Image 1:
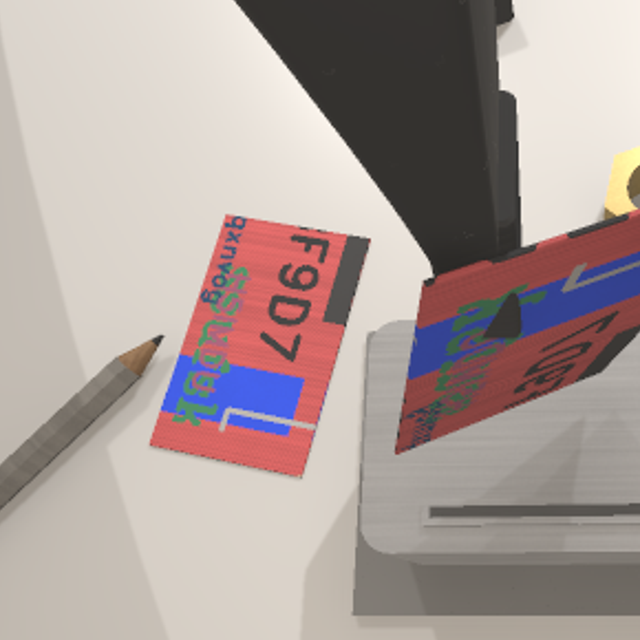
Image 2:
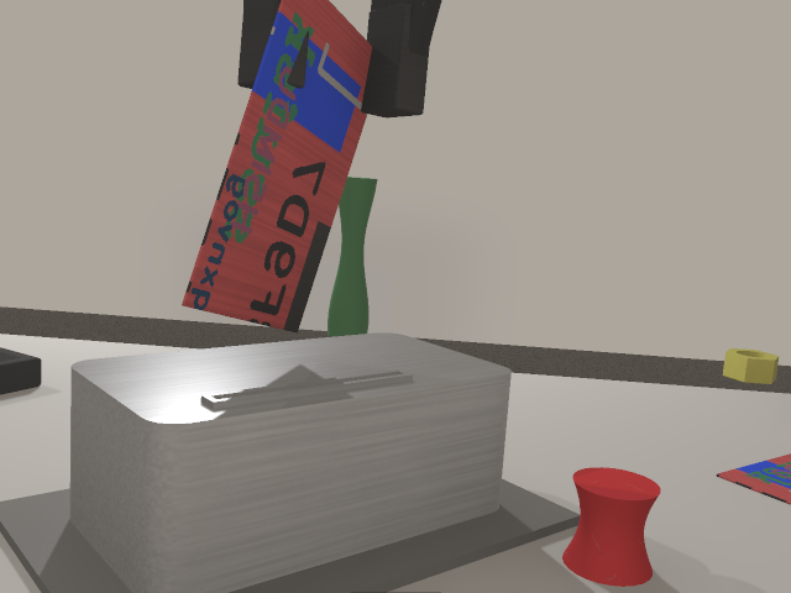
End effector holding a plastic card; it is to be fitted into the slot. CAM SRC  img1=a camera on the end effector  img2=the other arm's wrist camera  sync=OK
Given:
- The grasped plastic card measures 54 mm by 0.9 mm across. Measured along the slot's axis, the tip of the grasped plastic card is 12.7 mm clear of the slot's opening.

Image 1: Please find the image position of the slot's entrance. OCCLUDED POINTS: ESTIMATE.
(541, 510)

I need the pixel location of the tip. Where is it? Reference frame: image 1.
(502, 410)

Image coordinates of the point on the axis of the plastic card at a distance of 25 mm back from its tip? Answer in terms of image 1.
(524, 376)

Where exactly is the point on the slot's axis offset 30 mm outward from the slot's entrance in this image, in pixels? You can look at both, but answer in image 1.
(531, 489)

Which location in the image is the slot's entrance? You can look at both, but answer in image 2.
(315, 384)

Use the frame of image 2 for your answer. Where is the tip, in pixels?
(245, 320)

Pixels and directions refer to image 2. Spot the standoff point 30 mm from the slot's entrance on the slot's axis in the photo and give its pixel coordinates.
(321, 266)

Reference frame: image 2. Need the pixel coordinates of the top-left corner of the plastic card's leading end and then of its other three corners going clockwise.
(185, 306), (292, 331), (295, 332), (188, 307)

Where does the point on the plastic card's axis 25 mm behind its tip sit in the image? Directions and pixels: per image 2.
(274, 231)

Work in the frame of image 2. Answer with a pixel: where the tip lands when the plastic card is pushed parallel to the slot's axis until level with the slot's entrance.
(244, 367)

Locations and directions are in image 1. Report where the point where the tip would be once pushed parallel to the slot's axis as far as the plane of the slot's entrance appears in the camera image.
(508, 424)

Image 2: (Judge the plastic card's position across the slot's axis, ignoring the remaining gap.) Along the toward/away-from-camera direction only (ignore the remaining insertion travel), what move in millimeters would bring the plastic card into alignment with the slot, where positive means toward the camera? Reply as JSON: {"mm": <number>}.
{"mm": 14.5}

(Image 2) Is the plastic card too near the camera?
No

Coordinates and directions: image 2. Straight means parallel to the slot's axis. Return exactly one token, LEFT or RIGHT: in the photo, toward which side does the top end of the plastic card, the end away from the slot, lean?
RIGHT

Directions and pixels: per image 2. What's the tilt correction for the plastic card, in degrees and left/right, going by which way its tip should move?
15° right

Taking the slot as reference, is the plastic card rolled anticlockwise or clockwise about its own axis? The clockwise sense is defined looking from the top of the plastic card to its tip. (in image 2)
Anticlockwise

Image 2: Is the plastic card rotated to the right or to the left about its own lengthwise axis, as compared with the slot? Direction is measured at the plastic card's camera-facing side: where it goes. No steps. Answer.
Right

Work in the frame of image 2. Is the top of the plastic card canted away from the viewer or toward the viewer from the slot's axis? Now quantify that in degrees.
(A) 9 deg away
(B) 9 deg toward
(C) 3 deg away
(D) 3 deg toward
A

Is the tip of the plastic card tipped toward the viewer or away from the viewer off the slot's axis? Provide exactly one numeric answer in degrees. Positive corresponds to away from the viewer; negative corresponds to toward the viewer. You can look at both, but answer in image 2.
-9

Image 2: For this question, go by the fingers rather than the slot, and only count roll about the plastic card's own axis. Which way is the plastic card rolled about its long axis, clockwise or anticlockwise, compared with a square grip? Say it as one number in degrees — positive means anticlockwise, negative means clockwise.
26

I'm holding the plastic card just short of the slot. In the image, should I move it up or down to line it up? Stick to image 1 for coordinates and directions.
down

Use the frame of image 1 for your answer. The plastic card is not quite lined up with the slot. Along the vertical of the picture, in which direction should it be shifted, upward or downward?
Downward

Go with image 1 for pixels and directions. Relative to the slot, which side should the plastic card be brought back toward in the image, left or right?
Right

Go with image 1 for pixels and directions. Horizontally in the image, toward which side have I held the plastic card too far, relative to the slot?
The left.
